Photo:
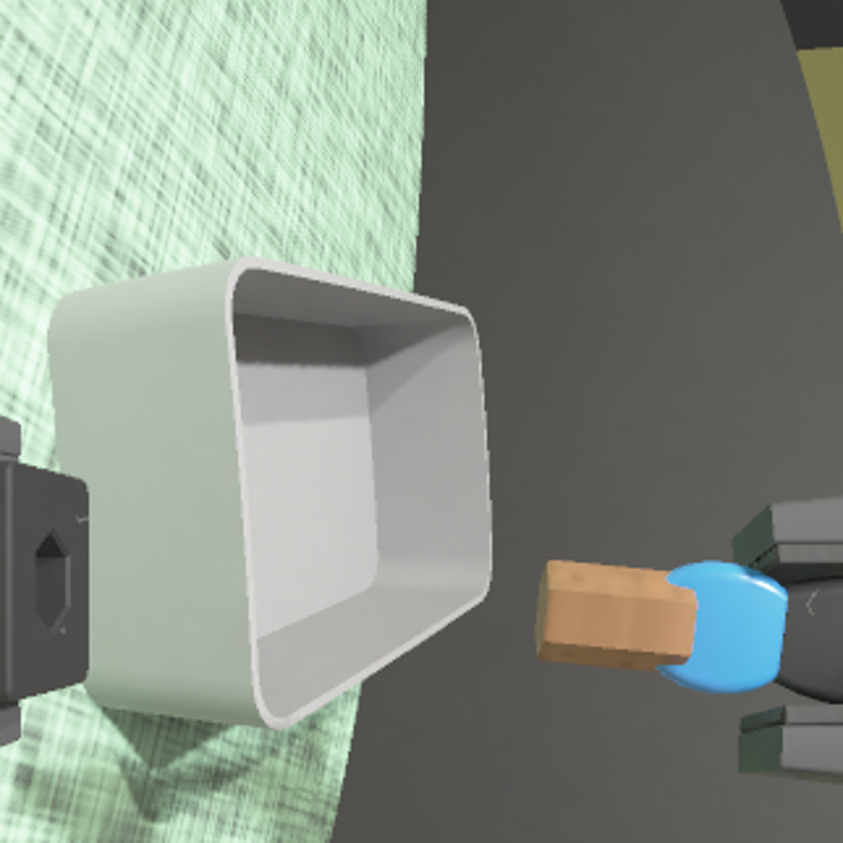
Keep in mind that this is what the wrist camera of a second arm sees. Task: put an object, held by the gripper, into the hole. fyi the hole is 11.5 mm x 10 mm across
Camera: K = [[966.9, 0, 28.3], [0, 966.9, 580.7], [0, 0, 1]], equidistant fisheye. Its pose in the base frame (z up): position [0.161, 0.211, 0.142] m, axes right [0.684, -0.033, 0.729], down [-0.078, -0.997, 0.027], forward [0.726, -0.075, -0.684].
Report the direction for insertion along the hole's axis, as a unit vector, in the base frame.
[-0.33, 0.00, -0.94]

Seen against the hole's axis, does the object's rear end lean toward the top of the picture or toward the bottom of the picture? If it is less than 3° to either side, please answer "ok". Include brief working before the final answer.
Tip at [542, 610]
30 mm back along its center line: [793, 635]
If it were straight, that would be at [795, 609]
The difference has a component of 25.7 px toward the bottom of the picture
At about 9.33 px/mm, that's 25.7 / 9.33 = 2.8 mm
Its rear end leans asin(2.8 / 30) = 5° that way, so its tip points toward the top of the picture
=> down

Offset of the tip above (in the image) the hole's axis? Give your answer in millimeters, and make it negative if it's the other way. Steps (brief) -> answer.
Tip at [542, 610], hole at [53, 581]
Gap along the axis ≈ 55.2 mm
Pushed straight in, it lands at [63, 606]
Its miss has a component of 25.7 px toward the bottom of the picture
Scale that way ≈ 8.49 px/mm
Offset = 25.7 / 8.49 = 3.0 mm
=> -3.0

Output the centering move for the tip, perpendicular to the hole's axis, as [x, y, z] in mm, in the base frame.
[-2.6, 3.3, 0.9]

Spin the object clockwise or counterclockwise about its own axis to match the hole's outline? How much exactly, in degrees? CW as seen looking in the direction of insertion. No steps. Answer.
clockwise, 5°

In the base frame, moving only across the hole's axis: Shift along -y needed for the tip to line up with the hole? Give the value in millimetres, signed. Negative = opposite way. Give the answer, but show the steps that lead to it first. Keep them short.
Move toward the bottom of the picture ≈ -3.0 mm, along [-0.09, -1.00, 0.03]
Move to the far side ≈ -3.1 mm, along [0.94, -0.10, -0.33]
y: -3.0 × -1.0 + -3.1 × -0.1 = 3.3 mm
=> -3.3

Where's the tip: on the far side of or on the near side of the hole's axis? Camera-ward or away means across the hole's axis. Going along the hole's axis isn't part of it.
far side

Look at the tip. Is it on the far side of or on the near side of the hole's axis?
far side

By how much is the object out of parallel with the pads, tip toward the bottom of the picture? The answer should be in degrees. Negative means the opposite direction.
-5

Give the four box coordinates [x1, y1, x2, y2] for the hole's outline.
[36, 534, 69, 627]

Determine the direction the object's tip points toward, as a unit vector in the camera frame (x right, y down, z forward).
[-0.91, -0.09, 0.40]
